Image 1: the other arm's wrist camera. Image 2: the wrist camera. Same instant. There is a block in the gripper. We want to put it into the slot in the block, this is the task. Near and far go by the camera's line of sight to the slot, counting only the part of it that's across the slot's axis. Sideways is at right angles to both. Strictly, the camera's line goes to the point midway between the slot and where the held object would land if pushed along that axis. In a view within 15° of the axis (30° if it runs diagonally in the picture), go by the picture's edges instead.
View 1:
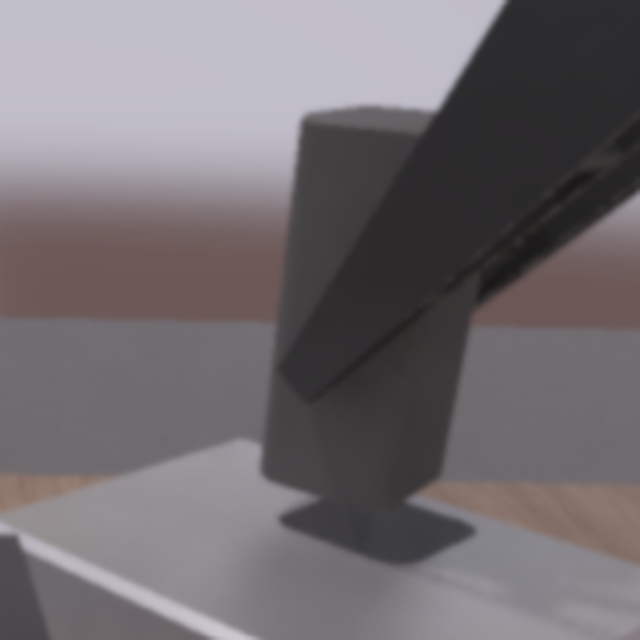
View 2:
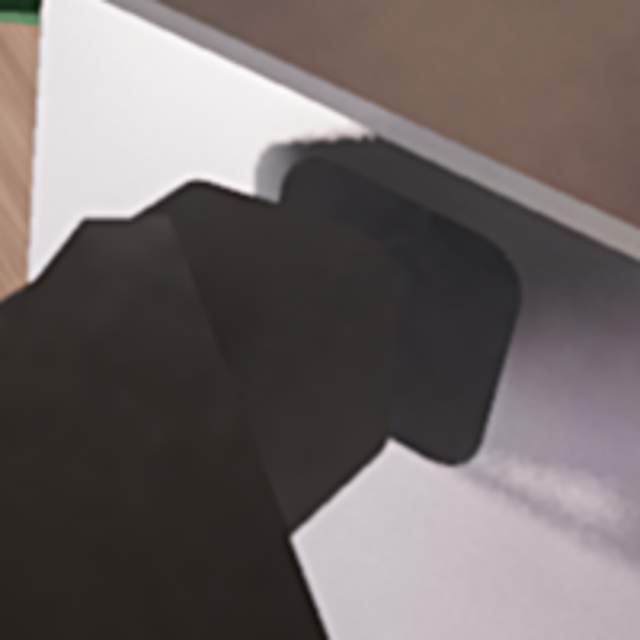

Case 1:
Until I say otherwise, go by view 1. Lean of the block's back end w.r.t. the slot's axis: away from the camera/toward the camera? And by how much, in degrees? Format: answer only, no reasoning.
toward, 1°
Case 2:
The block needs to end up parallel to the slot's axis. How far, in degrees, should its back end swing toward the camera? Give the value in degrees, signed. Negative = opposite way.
-1
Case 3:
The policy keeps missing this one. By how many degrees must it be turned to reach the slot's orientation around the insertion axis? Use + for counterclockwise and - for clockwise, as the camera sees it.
-8°
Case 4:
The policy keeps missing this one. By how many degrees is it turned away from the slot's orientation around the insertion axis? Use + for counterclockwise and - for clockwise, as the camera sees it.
8°
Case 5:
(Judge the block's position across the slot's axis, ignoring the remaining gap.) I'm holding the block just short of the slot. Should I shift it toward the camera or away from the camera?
I should shift it toward the camera.
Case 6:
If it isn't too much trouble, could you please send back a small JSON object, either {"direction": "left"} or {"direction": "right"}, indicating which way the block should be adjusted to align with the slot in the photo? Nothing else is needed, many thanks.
{"direction": "right"}
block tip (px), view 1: (349, 477)
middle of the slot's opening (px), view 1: (377, 524)
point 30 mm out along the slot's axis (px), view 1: (404, 350)
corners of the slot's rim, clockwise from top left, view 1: (265, 520), (355, 485), (489, 529), (401, 571)
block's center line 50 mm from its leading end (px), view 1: (397, 169)
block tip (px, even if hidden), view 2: (285, 316)
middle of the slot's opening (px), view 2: (381, 315)
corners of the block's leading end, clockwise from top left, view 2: (184, 174), (395, 245), (385, 457), (190, 377)
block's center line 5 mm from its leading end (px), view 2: (255, 340)
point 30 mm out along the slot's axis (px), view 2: (187, 463)
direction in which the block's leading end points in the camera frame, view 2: [0.60, -0.48, 0.64]
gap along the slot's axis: 6.7 mm
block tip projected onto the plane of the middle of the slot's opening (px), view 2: (325, 287)
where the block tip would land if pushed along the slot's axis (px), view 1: (344, 513)
